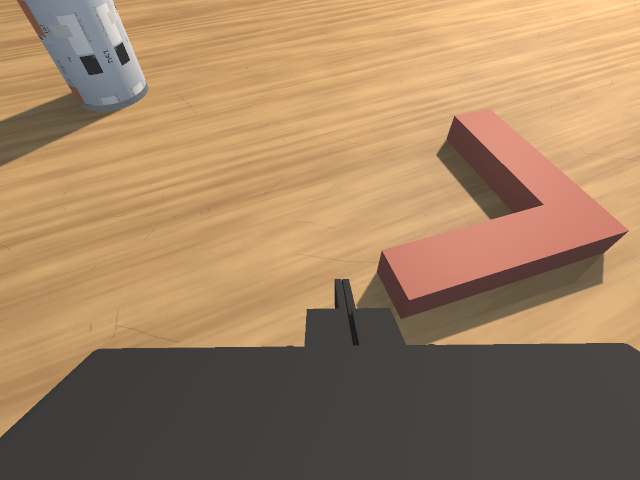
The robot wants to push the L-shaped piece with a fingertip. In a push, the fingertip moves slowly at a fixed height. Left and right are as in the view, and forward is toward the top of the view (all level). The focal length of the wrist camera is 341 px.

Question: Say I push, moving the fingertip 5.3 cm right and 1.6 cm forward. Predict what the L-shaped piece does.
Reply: It slides, and turns counterclockwise by about 5° (seen from above).

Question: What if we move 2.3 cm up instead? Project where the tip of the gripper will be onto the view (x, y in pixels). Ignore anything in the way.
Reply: (344, 261)

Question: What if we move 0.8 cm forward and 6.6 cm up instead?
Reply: (351, 159)

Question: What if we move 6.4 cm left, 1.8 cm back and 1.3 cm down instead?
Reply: (194, 341)

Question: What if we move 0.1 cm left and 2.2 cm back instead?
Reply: (341, 340)
